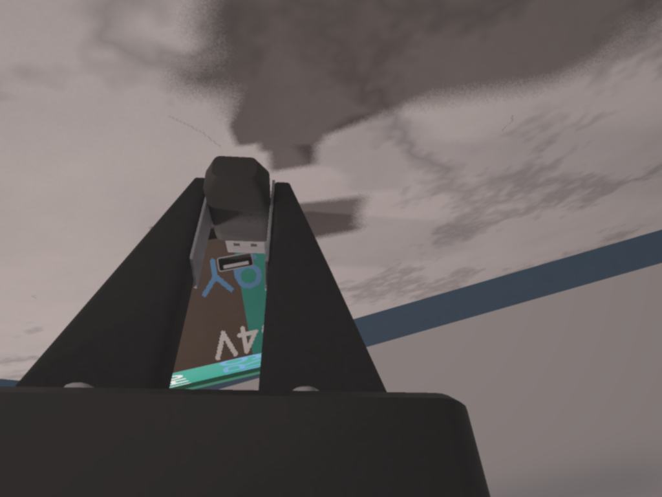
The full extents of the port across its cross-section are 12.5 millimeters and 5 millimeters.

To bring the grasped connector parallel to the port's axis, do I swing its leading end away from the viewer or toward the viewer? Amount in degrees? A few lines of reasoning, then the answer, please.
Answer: Leading end at x=247, y=247
30 mm back along its center line: x=239, y=194
If it were straight, that would be at x=240, y=200
The difference has a component of 6.2 px away from the viewer
At about 3.25 px/mm, that's 6.2 / 3.25 = 1.9 mm
Its rear end leans asin(1.9 / 30) = 4° that way, so its leading end points toward the viewer
Answer: away, 4 degrees
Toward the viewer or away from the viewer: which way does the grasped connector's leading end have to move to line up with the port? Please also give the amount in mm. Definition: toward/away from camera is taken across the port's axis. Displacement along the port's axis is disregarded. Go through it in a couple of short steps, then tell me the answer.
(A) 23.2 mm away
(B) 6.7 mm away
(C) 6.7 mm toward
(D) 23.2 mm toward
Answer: Leading end at x=247, y=247, port at x=235, y=261
Gap along the axis ≈ 26.2 mm
Pushed straight in, it lands at x=251, y=275
Its miss has a component of 16.5 px toward the viewer
Scale that way ≈ 2.45 px/mm
Offset = 16.5 / 2.45 = 6.7 mm
Answer: B
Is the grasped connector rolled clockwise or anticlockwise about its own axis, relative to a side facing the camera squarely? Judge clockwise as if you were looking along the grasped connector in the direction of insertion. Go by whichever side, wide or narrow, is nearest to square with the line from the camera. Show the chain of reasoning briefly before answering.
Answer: Across its leading end, its midline runs from x=228, y=246 to x=265, y=247
Square to the camera, that would run from x=228, y=249 to x=265, y=244
So it's rolled about 12° clockwise
Answer: clockwise
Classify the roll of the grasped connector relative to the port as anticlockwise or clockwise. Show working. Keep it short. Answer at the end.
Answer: Across its leading end, its midline runs from x=228, y=246 to x=265, y=247
Matched to the port, that would run from x=228, y=250 to x=265, y=243
So it's rolled about 14° clockwise
Answer: clockwise
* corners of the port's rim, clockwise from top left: x=217, y=258, x=250, y=252, x=253, y=264, x=219, y=271
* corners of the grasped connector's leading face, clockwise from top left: x=229, y=240, x=266, y=241, x=265, y=253, x=227, y=252
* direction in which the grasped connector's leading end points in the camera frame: [-0.08, 0.48, 0.87]
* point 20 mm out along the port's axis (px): x=230, y=239
